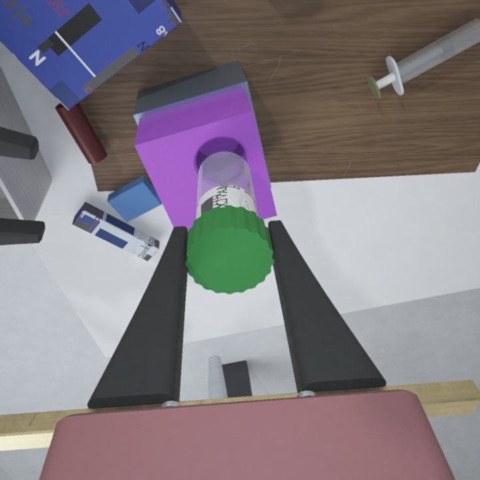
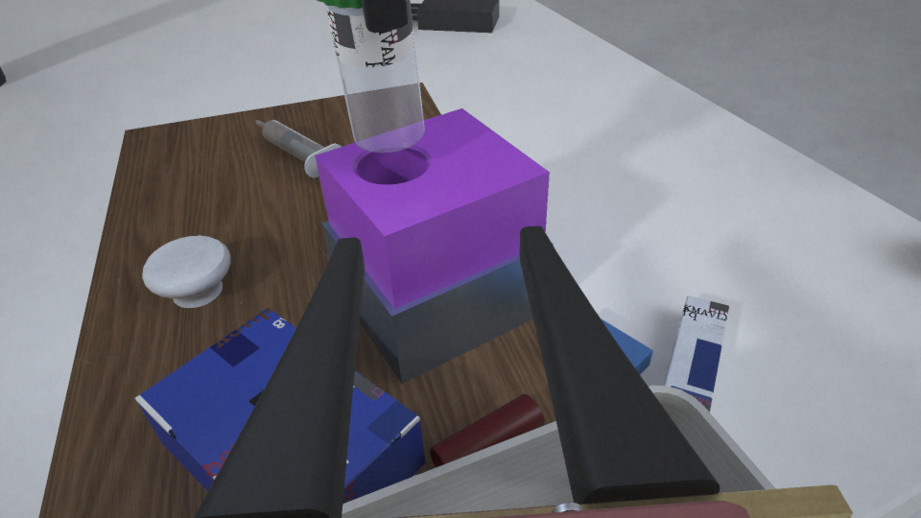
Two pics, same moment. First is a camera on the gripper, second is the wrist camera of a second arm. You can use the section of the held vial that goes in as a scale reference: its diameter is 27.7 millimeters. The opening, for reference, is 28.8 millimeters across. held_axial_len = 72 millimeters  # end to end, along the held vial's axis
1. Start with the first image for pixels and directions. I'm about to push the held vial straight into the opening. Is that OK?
No. Tilt the held vial's tail end 3° right and 3° away from the camera, pivoting on its tip. Then slide it straight in.
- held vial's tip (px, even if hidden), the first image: [224, 174]
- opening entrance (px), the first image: [221, 162]
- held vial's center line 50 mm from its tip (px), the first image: [228, 230]
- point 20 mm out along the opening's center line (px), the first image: [225, 181]
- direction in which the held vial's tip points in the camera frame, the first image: [-0.06, -0.61, 0.79]
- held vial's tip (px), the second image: [389, 133]
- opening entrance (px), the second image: [392, 162]
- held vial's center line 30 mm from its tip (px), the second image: [377, 62]
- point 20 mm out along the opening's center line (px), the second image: [386, 117]
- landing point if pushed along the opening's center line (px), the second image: [392, 162]
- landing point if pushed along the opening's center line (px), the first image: [222, 162]
